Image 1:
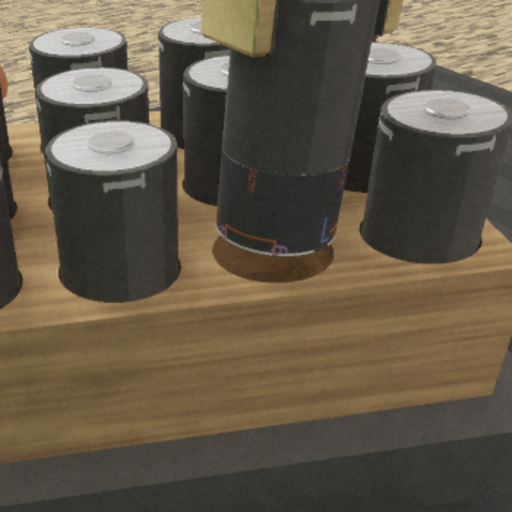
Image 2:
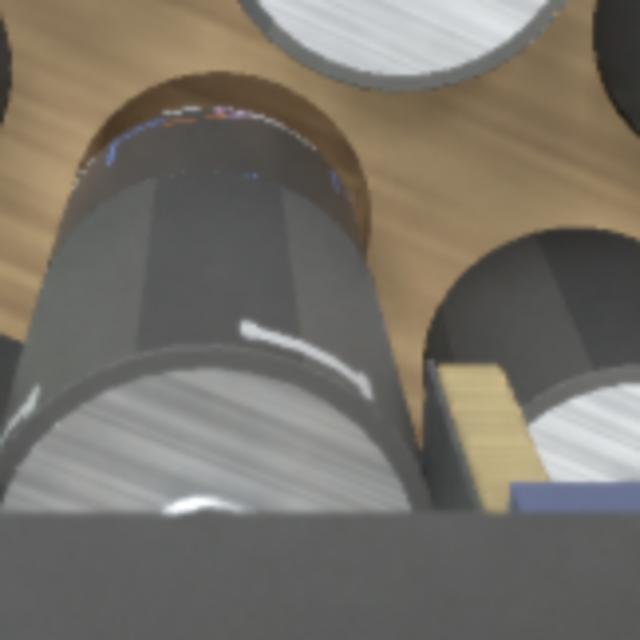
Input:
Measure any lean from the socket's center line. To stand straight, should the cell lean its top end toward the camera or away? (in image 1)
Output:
toward
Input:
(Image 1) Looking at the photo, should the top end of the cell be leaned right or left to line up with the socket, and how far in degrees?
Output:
Left, 3°
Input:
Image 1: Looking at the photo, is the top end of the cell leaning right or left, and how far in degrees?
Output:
Right, 3°
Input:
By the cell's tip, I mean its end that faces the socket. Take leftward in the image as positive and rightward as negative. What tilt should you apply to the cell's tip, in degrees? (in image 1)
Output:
-3°
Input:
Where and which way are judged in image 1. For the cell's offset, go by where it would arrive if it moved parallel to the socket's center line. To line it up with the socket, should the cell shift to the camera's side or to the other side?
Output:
the other side
